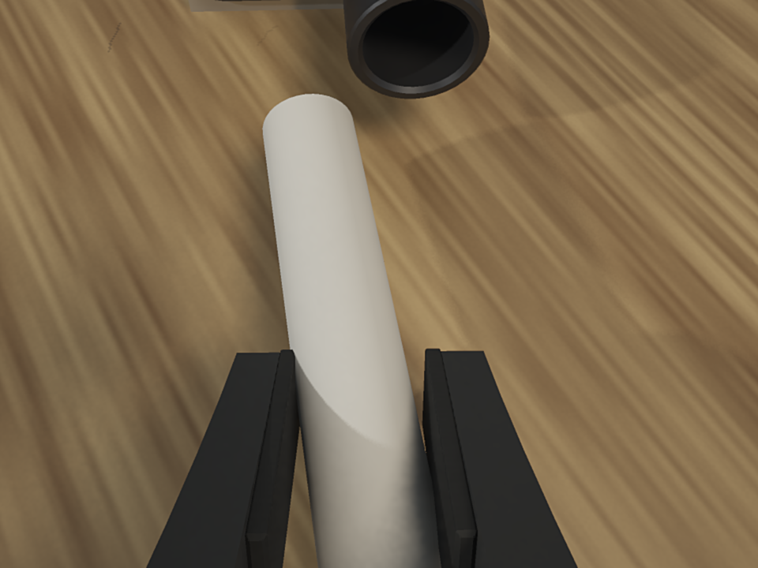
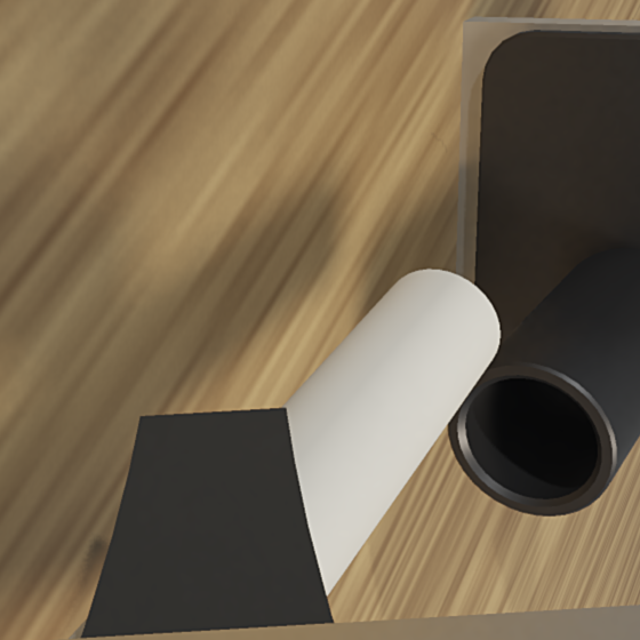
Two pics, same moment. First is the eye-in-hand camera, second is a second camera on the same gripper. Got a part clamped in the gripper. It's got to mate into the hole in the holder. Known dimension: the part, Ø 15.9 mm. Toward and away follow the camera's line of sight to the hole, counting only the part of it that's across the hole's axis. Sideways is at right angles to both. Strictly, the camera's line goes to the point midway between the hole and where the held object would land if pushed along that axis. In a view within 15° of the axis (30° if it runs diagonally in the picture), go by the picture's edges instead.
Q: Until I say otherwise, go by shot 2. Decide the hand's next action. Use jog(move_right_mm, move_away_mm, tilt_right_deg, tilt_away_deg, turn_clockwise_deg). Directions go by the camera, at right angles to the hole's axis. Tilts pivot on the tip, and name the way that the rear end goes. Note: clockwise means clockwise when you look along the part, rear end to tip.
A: jog(19.1, 10.6, -5, -3, 0)
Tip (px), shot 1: [308, 128]
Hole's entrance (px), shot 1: [418, 49]
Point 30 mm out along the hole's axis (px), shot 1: [439, 191]
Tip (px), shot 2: [440, 325]
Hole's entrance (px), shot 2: [527, 442]
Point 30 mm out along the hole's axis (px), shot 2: [435, 559]
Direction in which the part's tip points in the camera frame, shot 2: [0.51, -0.53, 0.68]
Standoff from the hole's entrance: 8 mm
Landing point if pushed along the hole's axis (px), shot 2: [465, 302]
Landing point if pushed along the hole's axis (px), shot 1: [307, 94]
